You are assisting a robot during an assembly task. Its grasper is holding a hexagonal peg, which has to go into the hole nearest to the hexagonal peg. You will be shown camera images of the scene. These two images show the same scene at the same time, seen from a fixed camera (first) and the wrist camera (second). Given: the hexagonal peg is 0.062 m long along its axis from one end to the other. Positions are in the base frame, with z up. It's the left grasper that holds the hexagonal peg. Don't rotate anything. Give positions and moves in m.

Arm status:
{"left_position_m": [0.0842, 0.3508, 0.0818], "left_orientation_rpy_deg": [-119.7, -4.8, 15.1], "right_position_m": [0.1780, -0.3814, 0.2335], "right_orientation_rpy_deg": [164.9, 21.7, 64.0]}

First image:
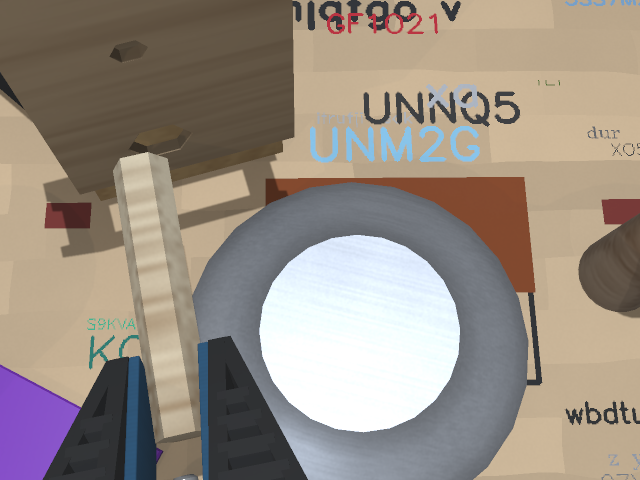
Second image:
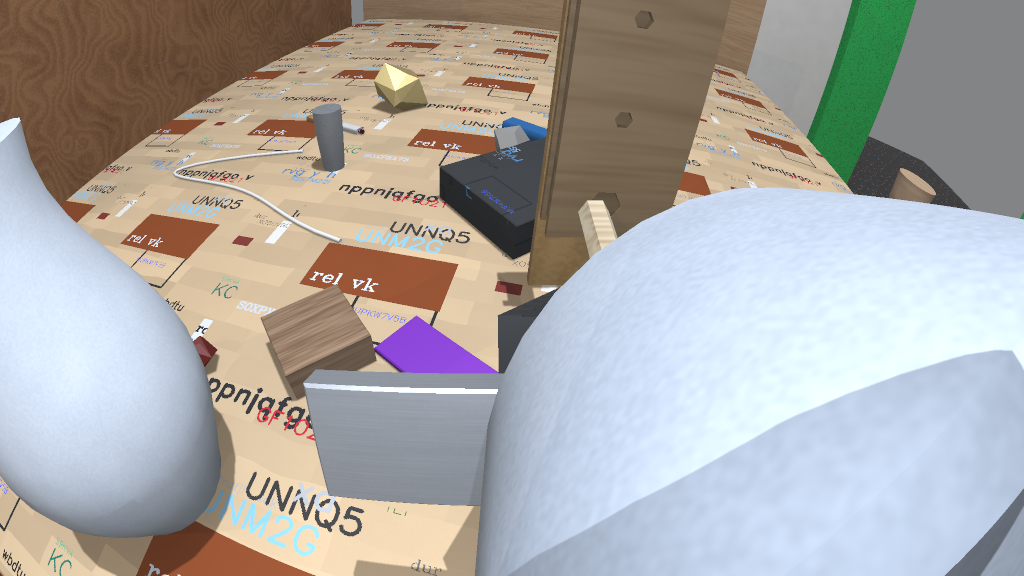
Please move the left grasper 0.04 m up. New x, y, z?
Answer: [0.0842, 0.3508, 0.1218]
